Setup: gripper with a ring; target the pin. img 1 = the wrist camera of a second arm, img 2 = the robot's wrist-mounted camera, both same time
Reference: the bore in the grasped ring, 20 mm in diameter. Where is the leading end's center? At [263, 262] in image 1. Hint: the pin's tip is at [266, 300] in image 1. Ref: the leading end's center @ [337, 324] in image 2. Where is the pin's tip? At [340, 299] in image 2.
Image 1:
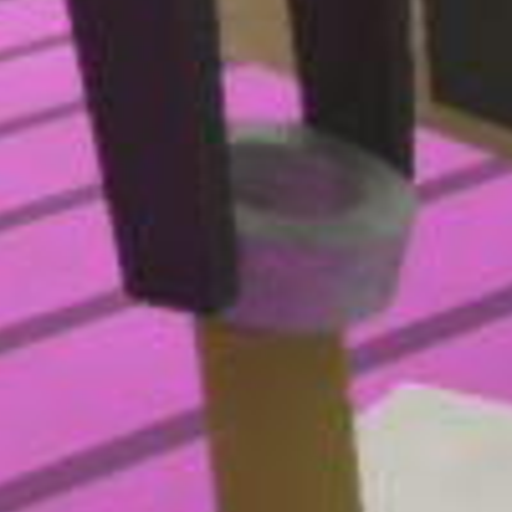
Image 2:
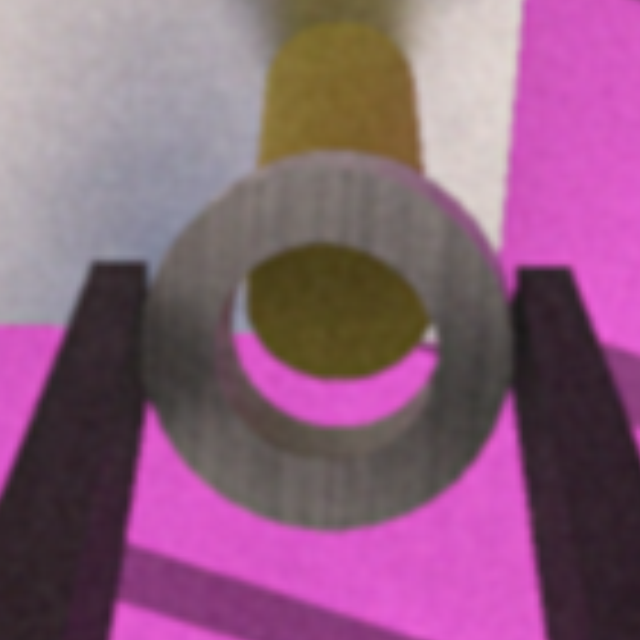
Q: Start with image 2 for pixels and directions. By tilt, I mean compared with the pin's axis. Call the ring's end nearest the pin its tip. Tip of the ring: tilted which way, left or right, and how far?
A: 5° to the right
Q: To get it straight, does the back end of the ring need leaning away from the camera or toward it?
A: Away from the camera
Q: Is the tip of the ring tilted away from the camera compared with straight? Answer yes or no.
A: yes
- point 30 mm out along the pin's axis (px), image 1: [240, 72]
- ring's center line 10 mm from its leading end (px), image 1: [279, 190]
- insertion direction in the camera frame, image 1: [0.09, 0.94, 0.32]
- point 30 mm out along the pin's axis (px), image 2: [339, 471]
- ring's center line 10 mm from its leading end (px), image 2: [326, 348]
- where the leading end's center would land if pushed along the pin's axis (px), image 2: [337, 299]
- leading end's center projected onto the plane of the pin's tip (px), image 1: [267, 300]
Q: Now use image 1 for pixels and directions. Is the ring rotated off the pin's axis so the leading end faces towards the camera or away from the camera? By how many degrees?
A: 6 deg away
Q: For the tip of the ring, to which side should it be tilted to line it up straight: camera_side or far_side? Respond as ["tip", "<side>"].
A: ["tip", "camera_side"]
